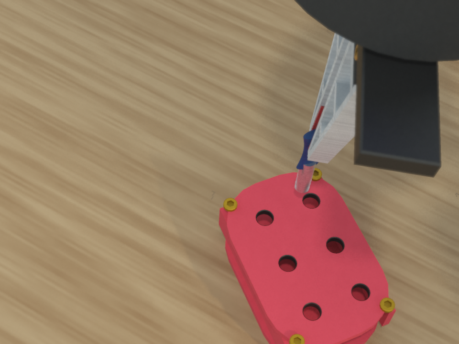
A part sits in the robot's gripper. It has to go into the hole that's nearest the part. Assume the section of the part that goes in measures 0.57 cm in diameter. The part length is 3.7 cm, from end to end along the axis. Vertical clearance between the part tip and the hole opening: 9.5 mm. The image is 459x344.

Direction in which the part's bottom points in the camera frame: [-0.05, 0.52, 0.86]
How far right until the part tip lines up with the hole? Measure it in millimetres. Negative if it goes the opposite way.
4.8
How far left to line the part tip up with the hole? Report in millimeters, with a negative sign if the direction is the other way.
-4.8
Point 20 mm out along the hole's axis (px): (318, 174)
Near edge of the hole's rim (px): (309, 207)
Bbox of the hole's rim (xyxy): [303, 193, 319, 208]
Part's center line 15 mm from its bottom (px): (307, 166)
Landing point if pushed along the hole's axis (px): (299, 199)
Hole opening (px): (311, 200)
